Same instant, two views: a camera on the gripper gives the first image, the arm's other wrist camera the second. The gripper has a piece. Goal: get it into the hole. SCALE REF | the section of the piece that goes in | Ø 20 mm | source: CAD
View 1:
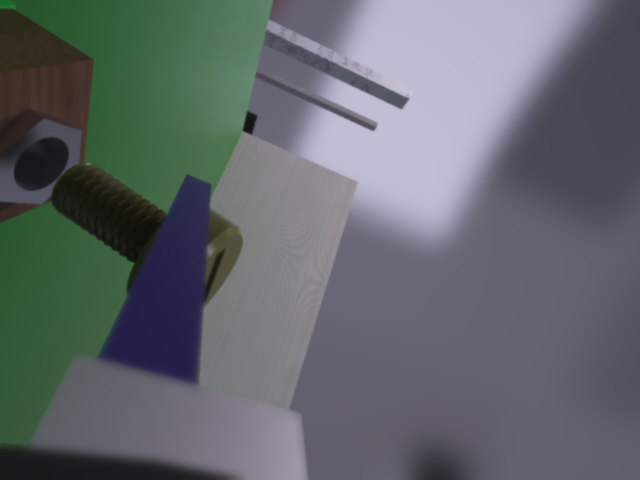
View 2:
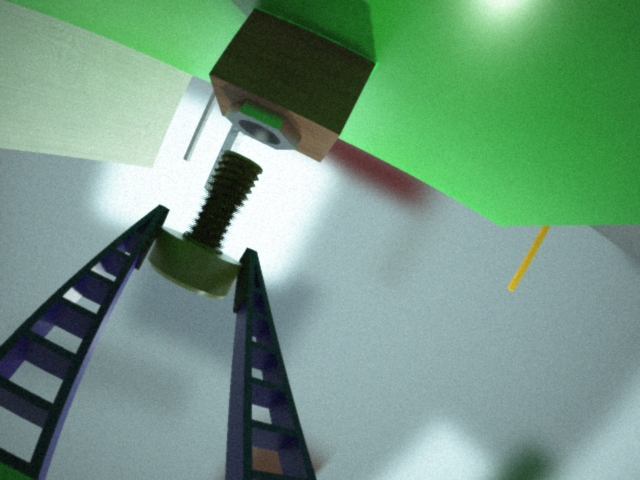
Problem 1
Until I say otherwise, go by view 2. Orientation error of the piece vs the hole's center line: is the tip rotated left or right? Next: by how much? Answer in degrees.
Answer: 0 degrees
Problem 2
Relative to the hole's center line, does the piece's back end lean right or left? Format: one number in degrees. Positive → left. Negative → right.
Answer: 0
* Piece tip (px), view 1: (75, 186)
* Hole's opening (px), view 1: (42, 164)
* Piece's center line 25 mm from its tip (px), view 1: (133, 226)
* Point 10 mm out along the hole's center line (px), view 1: (65, 179)
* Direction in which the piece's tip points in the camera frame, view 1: [-0.83, -0.54, 0.12]
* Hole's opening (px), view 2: (259, 132)
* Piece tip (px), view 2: (244, 160)
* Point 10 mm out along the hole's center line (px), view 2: (248, 152)
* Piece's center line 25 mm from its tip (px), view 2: (217, 212)
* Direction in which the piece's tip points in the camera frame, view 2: [0.43, -0.90, 0.08]
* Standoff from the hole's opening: 14.1 mm
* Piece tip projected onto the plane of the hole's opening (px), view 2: (259, 132)
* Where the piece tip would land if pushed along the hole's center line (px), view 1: (42, 164)
